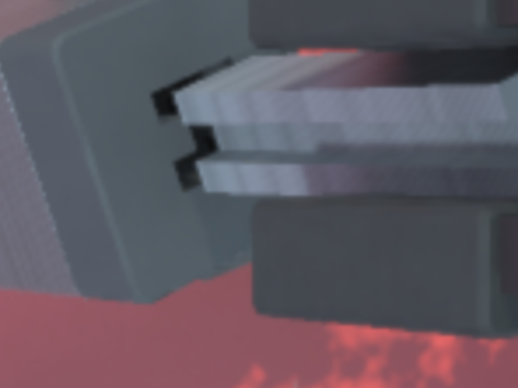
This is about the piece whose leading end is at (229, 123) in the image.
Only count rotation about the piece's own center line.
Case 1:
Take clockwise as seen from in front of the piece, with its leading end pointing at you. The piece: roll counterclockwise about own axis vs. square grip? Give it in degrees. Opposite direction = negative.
-21

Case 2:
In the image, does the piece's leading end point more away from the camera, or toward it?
away
